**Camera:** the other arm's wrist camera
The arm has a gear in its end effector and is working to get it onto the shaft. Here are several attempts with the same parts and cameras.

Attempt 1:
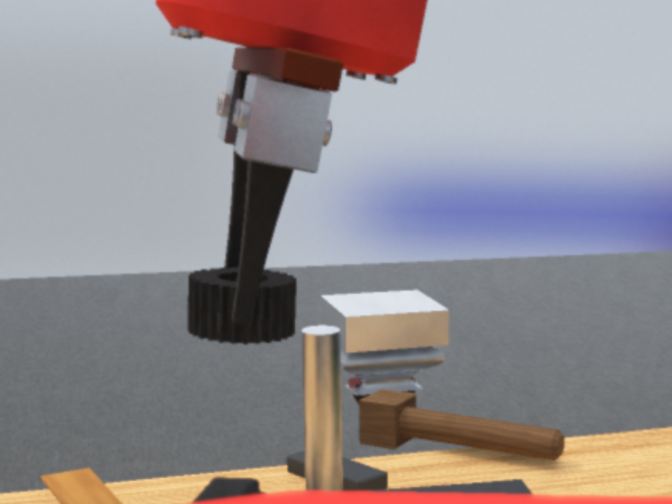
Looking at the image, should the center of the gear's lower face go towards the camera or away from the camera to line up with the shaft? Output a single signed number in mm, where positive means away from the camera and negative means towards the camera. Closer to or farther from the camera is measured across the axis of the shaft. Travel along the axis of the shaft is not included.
8
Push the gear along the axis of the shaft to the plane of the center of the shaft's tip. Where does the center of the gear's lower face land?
(242,340)

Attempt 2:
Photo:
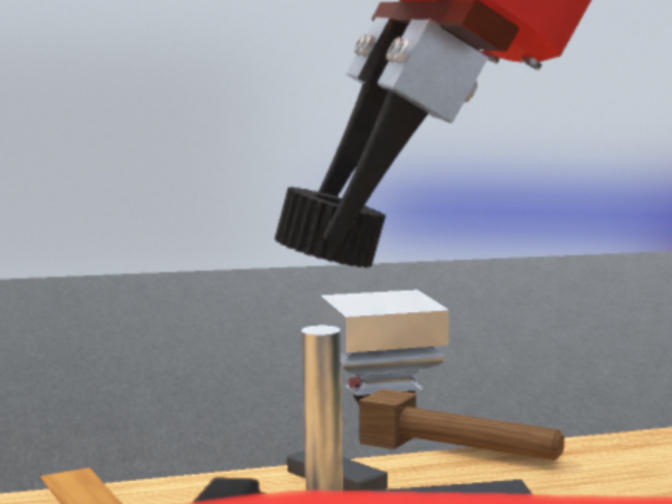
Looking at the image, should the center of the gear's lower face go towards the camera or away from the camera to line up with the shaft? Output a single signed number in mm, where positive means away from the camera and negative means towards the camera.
-5
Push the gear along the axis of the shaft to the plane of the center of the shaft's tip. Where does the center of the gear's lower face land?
(325,325)

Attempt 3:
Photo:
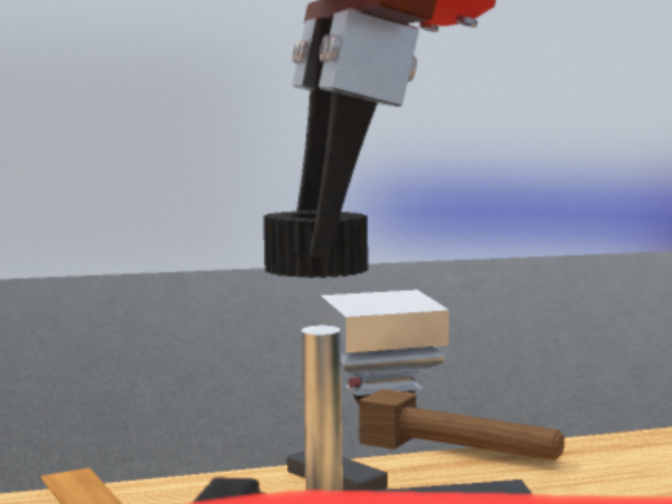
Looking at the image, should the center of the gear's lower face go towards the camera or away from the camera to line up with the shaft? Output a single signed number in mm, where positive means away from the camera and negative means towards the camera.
2
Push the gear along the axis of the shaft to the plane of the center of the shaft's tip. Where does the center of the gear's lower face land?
(318,332)

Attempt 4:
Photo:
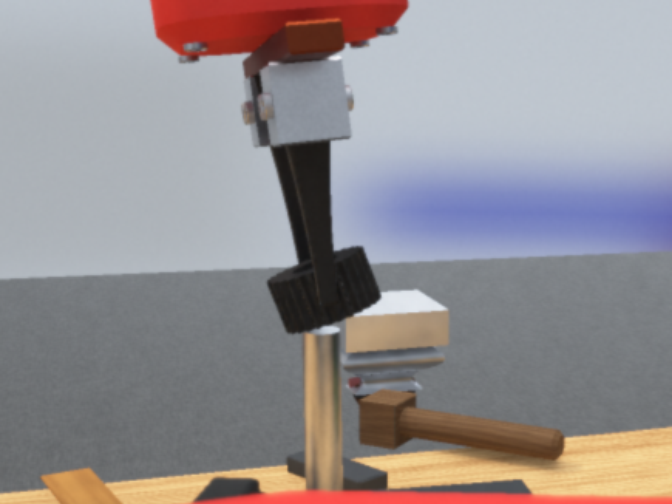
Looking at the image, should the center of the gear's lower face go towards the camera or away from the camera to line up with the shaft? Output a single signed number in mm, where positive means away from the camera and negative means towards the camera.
3
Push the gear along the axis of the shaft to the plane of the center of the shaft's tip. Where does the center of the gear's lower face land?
(334,332)
